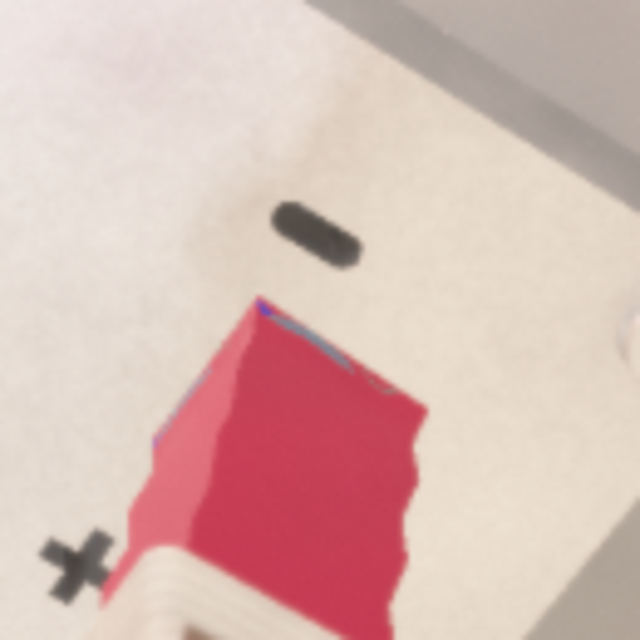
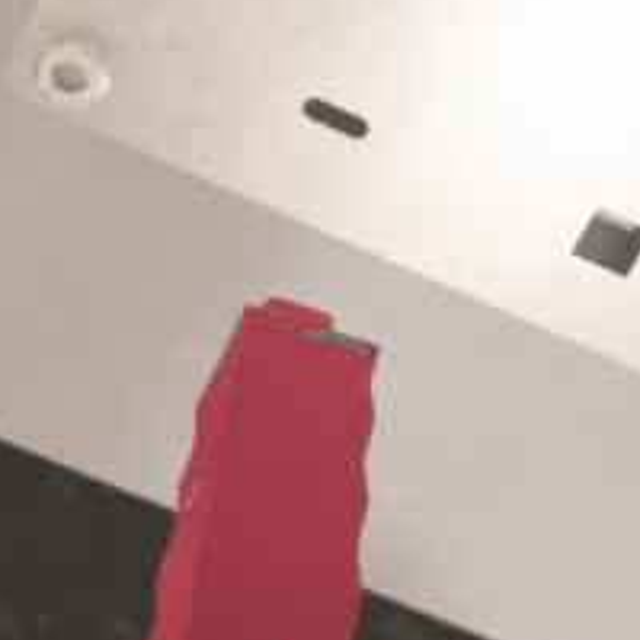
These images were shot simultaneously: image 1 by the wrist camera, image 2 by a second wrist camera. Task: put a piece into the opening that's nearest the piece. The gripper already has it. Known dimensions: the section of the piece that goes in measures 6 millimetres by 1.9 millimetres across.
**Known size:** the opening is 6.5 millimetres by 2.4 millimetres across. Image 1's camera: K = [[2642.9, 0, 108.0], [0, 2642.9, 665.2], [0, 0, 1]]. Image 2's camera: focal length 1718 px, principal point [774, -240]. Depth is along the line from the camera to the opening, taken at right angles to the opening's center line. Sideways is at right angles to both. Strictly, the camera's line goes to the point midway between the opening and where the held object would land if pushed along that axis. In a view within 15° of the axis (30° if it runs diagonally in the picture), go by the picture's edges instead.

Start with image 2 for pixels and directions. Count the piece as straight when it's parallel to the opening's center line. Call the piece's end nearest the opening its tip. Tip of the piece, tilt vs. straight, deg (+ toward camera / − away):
-5°

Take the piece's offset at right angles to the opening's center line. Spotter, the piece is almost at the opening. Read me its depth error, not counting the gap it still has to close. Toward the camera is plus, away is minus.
-1.1 mm

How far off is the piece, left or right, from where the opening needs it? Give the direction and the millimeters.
4.0 mm right

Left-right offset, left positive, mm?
-4.0 mm

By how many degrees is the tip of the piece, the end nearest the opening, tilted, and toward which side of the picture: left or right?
9° to the left

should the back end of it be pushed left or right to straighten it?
left

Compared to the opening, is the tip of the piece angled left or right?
Left.
